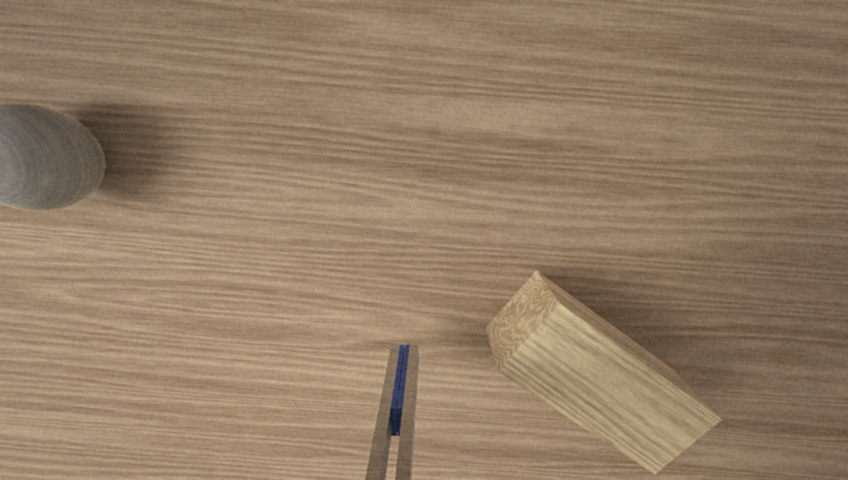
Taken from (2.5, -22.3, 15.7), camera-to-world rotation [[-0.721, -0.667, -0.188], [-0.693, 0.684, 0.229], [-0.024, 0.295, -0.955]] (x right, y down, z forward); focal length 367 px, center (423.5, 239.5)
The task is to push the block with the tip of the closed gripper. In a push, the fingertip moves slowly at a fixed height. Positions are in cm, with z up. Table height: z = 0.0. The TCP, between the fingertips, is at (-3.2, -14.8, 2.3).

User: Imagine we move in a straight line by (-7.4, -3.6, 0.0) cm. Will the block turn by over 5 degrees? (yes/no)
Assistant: no

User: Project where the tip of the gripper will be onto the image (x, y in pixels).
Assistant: (583, 408)

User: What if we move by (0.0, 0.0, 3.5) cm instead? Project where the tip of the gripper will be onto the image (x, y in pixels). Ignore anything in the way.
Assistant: (397, 419)

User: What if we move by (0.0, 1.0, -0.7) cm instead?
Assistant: (390, 361)

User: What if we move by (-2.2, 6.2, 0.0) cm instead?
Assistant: (350, 465)
